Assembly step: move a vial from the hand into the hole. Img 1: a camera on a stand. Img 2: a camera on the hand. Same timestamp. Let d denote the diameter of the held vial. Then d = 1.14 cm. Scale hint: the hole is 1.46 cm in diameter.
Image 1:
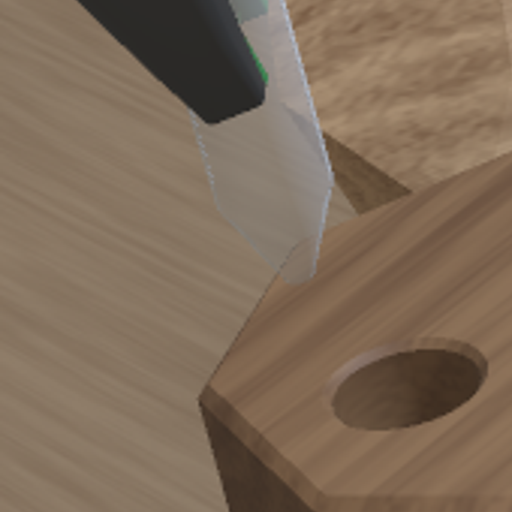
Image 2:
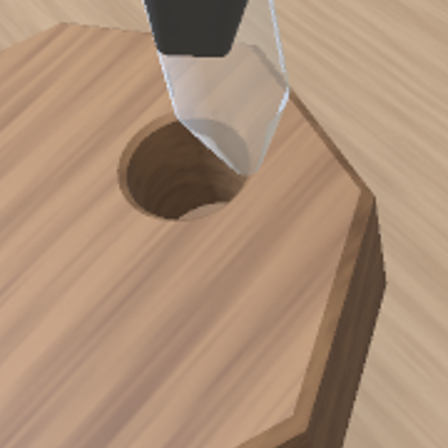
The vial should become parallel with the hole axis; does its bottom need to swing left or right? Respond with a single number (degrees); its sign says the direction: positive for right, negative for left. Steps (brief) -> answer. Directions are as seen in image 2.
Bottom at (247, 164)
10 mm back along its center line: (231, 96)
If it were straight, that would be at (230, 102)
The difference has a component of 2.7 px right
At about 10.39 px/mm, that's 2.7 / 10.39 = 0.3 mm
Its top leans asin(0.3 / 10) = 2° that way, so its bottom points left
So: 2

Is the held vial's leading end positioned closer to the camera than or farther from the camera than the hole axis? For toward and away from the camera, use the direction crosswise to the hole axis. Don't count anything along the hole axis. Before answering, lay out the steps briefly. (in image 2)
Image 2: bottom at (247, 164), hole at (186, 162)
Image 1: bottom at (299, 276), hole at (404, 383)
Let g be the gap along the axis, d the offset away from image 2's camera, and s the offset to the right in image 2
s ≈ 6.2 mm
In image 2 it looks -2.2 mm out along the axis: 0.64 g + 0.77 d - 0.03 s = -2.2
In image 1 it looks 12.5 mm out along the axis: 0.86 g - 0.51 d - 0.06 s = 12.5
Solving: g = 9.0 mm, d = -10.1 mm
So: closer
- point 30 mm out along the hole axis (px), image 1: (336, 113)
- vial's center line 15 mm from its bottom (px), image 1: (262, 148)
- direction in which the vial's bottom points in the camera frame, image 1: [0.14, 0.80, 0.59]
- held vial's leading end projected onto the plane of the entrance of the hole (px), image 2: (260, 215)
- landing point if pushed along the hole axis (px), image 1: (320, 354)

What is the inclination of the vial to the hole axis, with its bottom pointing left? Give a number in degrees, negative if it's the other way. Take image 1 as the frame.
-1

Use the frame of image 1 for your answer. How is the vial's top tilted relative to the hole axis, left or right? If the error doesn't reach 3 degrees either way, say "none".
none
